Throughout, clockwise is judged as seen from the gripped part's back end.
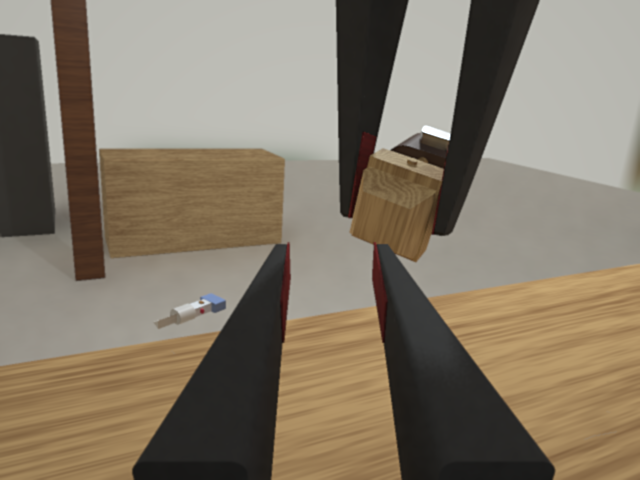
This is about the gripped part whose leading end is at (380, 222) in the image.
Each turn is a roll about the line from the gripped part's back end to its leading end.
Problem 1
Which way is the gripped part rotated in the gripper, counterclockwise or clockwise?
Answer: counterclockwise

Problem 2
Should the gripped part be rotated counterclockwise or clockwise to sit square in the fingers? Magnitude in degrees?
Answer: clockwise, 11 degrees
